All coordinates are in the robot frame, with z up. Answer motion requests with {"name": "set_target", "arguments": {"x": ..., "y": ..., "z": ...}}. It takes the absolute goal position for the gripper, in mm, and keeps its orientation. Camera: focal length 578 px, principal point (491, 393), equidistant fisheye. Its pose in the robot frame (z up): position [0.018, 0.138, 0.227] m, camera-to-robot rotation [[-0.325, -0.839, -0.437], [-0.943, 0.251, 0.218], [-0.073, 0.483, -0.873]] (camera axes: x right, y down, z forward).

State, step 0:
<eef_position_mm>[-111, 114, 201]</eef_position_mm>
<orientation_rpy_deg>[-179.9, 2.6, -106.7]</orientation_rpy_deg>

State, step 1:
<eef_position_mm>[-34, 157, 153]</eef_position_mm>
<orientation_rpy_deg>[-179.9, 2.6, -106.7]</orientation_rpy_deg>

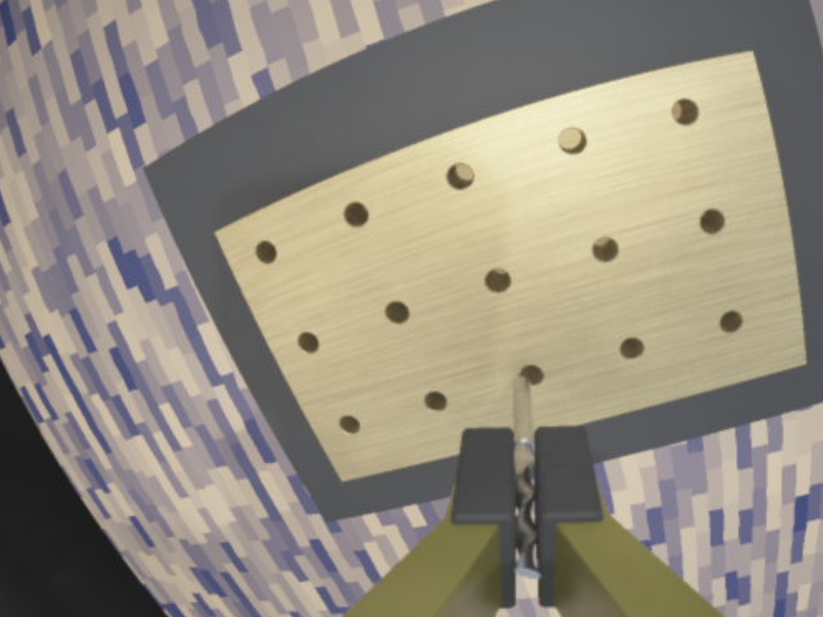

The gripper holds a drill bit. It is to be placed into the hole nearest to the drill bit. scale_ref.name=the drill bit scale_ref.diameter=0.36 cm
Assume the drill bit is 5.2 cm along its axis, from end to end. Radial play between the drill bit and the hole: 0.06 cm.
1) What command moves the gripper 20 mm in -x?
{"name": "set_target", "arguments": {"x": -54, "y": 157, "z": 153}}
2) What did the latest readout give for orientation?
[-179.9, 2.6, -106.7]
